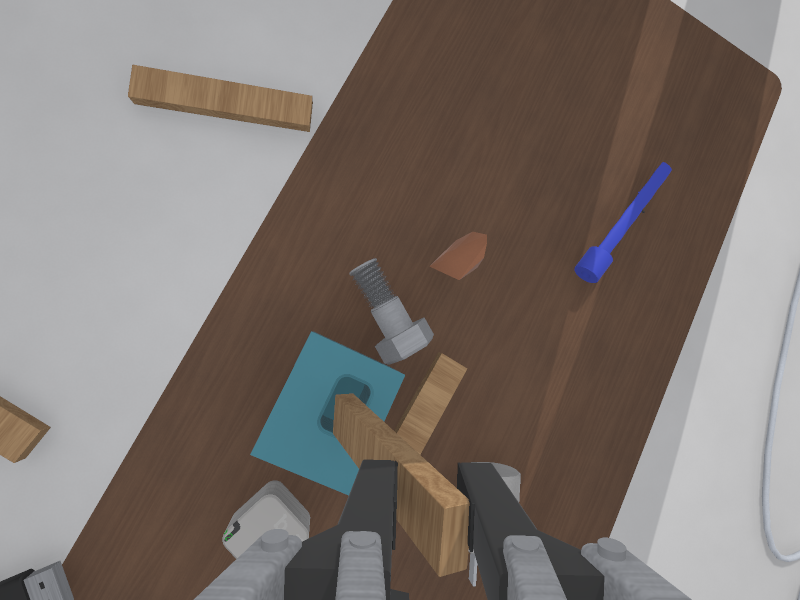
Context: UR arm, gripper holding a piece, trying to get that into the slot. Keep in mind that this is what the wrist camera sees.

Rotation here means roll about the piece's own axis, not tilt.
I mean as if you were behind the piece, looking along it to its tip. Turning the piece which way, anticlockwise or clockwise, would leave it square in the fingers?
anticlockwise
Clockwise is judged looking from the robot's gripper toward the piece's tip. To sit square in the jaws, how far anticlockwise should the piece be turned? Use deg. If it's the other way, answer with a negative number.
3
